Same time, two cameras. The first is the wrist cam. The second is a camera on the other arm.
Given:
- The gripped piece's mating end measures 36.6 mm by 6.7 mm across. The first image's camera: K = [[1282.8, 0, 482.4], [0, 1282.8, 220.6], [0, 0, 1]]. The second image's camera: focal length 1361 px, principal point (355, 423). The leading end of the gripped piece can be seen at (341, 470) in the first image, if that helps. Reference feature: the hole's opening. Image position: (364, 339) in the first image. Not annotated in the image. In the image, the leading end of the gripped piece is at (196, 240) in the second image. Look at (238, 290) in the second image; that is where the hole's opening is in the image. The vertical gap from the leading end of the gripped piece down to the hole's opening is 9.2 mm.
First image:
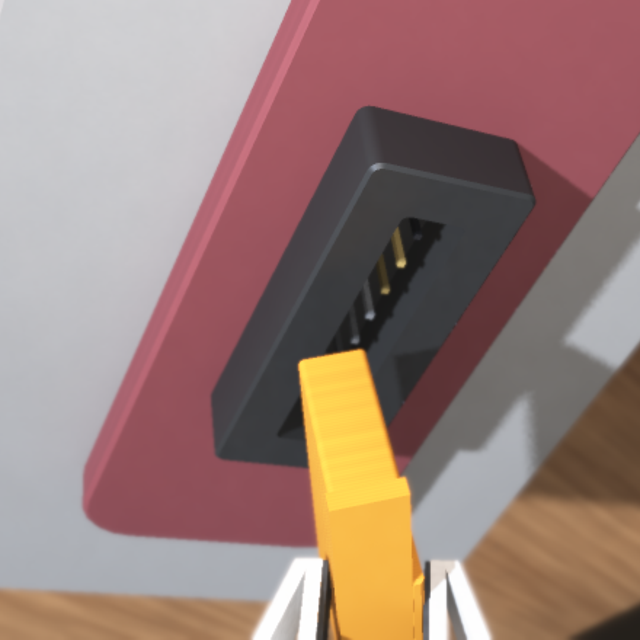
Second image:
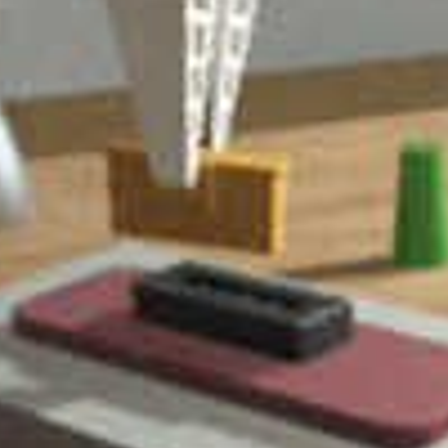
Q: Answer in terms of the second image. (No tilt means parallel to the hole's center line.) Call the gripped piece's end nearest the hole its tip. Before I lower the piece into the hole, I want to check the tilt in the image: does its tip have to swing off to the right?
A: Yes
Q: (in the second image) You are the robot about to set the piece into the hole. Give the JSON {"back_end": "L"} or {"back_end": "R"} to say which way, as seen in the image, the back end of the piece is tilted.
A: {"back_end": "R"}
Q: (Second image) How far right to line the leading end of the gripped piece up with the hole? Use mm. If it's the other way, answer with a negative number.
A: 8
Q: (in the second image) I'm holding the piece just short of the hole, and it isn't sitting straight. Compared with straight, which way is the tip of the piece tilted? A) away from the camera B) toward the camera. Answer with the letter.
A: A
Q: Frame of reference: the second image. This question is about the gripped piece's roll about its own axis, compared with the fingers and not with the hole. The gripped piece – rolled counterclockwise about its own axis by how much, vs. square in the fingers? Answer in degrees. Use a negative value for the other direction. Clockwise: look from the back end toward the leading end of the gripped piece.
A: 1
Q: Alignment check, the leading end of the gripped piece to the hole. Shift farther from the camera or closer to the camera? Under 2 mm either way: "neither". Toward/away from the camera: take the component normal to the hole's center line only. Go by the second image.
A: Closer
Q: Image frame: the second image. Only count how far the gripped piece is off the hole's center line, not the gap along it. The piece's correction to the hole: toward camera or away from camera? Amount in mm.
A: Toward camera, 7 mm.
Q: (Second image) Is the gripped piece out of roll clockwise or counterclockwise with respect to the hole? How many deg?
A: Counterclockwise, 24 degrees
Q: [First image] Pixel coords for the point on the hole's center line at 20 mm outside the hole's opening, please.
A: (393, 498)
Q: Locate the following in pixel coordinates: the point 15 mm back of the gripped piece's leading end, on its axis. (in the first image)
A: (368, 587)
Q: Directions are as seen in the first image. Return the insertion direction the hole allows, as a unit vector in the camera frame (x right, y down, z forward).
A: [-0.20, -0.71, 0.68]
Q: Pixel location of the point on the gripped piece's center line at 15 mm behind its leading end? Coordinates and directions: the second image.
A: (195, 172)
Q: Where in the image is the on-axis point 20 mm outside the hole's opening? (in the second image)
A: (232, 198)
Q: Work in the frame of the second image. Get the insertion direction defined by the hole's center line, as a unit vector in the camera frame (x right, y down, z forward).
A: [0.03, 0.90, 0.43]
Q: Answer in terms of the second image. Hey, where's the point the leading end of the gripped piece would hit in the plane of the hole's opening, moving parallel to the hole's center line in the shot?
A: (199, 281)
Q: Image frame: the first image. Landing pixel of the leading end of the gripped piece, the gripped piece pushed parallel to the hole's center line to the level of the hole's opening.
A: (330, 401)
